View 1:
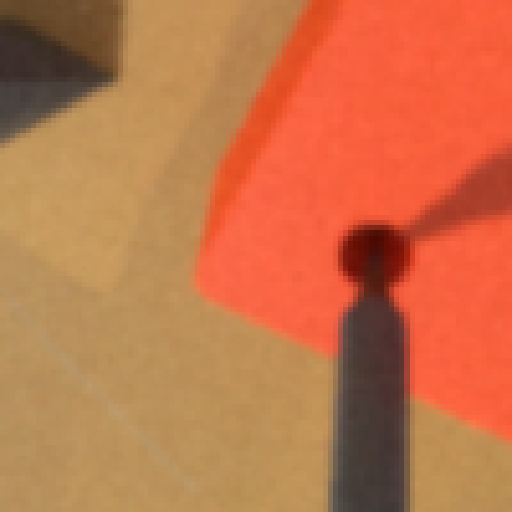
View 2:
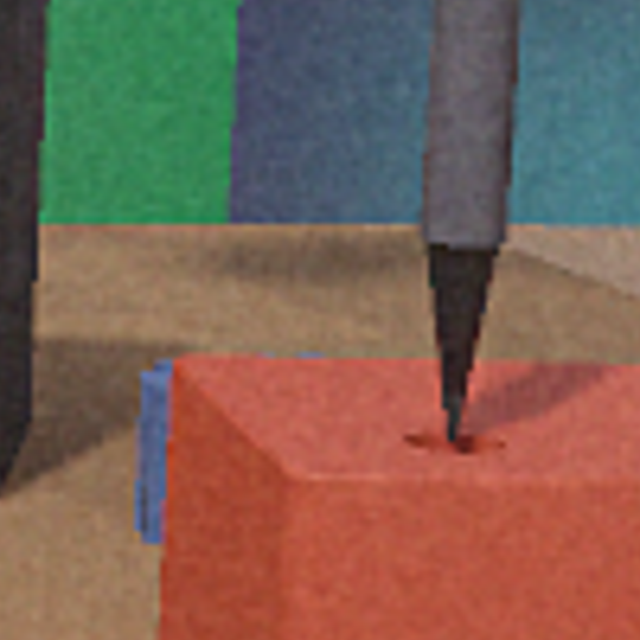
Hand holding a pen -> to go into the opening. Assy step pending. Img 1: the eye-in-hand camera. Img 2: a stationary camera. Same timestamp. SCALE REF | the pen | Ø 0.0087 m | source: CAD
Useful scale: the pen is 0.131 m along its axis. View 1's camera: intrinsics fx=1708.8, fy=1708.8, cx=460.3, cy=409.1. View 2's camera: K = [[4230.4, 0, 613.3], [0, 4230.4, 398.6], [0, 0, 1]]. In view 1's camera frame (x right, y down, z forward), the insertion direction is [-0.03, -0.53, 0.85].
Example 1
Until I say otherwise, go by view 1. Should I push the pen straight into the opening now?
Yes. It's lined up and straight, so push it straight in.
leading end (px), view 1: x=375, y=254
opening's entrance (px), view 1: x=375, y=256
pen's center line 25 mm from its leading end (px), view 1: x=372, y=348
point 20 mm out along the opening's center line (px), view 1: x=374, y=330
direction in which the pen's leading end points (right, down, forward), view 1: [-0.03, -0.53, 0.85]
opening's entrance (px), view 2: x=454, y=442
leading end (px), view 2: x=451, y=440
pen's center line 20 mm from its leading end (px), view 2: x=463, y=240
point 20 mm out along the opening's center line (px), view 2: x=467, y=243
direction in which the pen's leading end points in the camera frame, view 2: [-0.07, 0.98, 0.18]
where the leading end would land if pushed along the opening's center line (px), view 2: x=451, y=441
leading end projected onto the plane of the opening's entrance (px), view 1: x=375, y=253
